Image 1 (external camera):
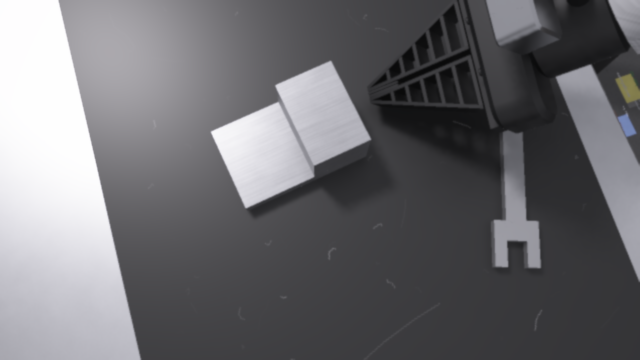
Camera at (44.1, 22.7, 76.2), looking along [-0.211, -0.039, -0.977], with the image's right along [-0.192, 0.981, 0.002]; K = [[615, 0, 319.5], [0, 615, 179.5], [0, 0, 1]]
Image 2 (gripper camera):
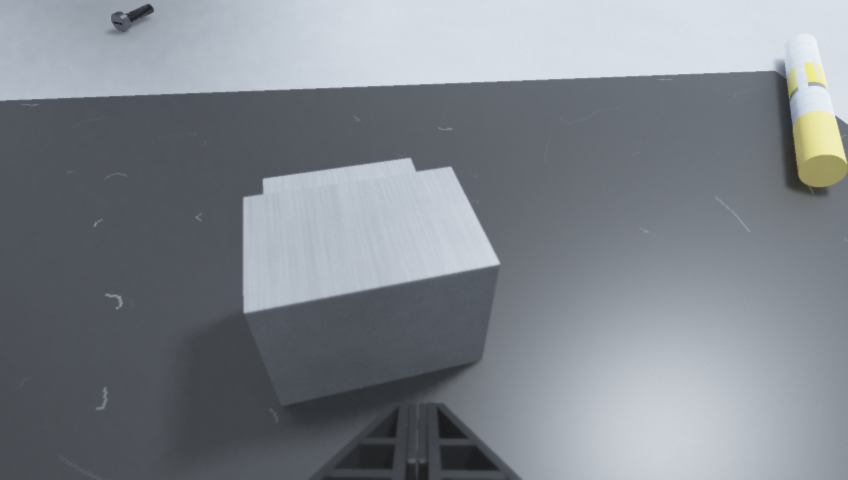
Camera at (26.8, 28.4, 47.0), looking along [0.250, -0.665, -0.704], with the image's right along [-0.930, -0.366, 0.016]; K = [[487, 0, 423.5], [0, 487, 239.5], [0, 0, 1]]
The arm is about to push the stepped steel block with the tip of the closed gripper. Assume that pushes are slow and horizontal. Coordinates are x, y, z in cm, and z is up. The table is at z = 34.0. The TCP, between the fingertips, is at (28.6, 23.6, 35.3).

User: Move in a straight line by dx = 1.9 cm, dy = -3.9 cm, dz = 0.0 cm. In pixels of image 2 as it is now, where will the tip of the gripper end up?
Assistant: (407, 292)

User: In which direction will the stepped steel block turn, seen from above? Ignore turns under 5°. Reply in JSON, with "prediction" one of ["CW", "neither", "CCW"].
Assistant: {"prediction": "CCW"}

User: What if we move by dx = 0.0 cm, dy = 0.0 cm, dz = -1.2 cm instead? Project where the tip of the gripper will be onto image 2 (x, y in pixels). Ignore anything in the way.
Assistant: (417, 449)
